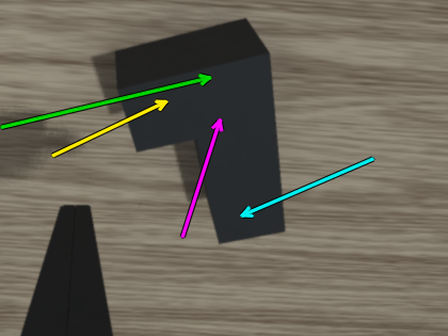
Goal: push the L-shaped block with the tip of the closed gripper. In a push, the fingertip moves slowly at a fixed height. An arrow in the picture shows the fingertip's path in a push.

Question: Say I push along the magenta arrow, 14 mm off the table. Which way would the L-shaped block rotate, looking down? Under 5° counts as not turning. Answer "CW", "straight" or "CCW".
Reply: CCW
